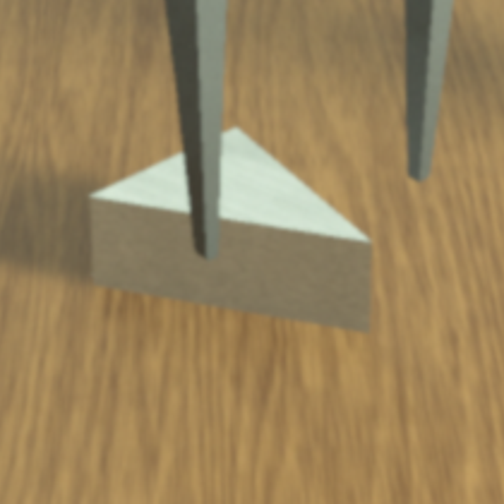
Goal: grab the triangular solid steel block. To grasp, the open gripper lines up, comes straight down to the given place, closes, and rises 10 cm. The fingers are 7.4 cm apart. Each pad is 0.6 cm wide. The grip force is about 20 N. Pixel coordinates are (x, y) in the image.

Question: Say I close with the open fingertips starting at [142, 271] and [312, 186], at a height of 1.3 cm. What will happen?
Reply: It's held firmly, and lifts cleanly.
